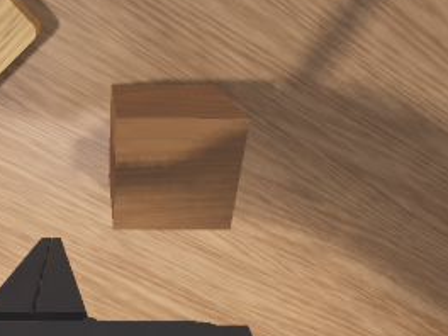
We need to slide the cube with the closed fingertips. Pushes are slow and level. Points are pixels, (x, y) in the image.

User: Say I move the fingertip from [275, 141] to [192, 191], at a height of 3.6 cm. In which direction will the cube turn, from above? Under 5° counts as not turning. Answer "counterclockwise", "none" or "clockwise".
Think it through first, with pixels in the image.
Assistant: In the image, it goes mostly left.
The center of mass is at [166, 152]. Projected to the push's height, it's at [168, 156].
The push's line passes below the center of mass.
Pushing left, below the center of mass, turns it clockwise.
Answer: clockwise
